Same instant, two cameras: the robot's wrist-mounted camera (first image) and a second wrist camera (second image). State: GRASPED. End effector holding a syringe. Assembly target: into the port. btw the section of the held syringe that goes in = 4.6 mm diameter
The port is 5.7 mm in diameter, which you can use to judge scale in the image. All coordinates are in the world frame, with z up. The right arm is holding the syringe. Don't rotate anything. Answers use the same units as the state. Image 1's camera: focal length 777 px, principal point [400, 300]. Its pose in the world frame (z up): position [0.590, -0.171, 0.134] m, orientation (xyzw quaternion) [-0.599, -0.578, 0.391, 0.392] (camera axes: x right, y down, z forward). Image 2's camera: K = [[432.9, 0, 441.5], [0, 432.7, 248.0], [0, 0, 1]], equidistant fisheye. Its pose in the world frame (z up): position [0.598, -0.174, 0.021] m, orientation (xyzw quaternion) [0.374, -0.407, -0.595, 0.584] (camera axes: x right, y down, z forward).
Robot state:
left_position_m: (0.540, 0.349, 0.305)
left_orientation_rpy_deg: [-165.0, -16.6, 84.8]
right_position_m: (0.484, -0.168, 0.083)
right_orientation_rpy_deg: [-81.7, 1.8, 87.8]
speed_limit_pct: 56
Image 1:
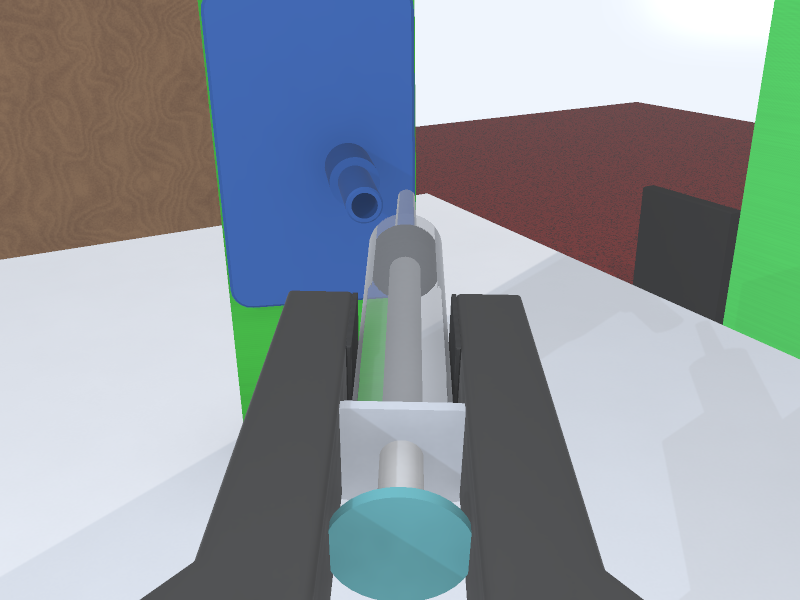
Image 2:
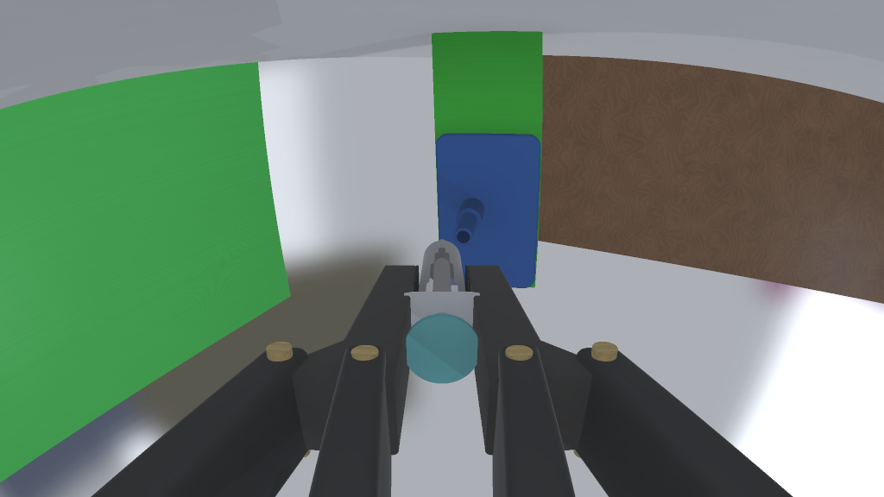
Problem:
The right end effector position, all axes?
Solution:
(0.484, -0.168, 0.083)

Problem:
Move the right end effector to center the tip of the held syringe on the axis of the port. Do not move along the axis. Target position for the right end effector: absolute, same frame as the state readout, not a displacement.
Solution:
(0.485, -0.177, 0.081)

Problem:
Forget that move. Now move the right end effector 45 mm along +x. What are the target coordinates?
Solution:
(0.529, -0.168, 0.083)

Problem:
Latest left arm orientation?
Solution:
[-165.0, -16.6, 84.8]
